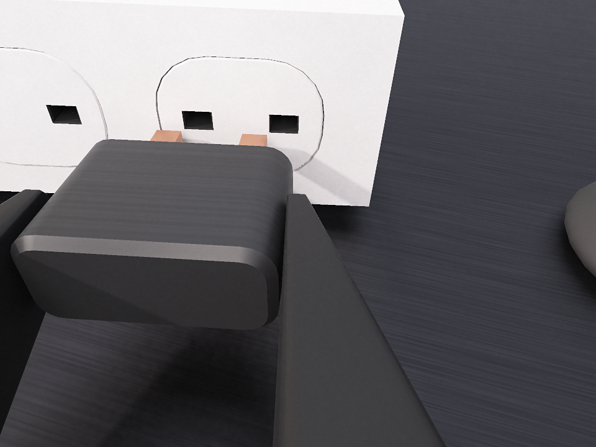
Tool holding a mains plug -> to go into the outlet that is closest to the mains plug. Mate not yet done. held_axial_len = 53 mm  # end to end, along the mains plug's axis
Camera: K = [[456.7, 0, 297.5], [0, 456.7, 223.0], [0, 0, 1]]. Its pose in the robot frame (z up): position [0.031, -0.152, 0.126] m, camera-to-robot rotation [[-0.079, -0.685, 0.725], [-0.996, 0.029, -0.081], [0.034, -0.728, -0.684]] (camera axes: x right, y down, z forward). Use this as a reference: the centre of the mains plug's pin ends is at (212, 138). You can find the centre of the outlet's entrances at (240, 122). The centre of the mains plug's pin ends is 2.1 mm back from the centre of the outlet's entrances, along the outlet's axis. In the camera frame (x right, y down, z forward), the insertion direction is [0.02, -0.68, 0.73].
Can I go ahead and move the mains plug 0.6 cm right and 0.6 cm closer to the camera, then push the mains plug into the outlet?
Not yet. Swing the mains plug's rear end 3.7° right and 3.1° farther from the camera, pivoting on its tip. Then make that move, and slide it straight in.
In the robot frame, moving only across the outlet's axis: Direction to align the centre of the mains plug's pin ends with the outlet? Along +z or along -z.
+z
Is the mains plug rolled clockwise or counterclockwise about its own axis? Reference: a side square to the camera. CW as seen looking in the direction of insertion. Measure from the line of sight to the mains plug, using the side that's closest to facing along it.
counterclockwise
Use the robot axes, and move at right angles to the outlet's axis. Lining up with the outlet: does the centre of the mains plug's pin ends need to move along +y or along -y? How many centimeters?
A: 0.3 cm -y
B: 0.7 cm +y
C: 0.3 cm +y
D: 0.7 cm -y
D
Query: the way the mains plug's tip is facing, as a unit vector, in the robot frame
[0.99, -0.15, -0.07]
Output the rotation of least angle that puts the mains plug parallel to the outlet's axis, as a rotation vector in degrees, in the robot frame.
[0, -4, 3]
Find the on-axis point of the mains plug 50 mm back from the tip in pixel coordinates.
(151, 278)
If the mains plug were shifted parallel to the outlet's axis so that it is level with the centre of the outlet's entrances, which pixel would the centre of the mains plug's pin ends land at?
(214, 133)
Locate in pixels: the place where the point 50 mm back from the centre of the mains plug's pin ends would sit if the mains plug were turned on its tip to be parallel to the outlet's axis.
(167, 292)
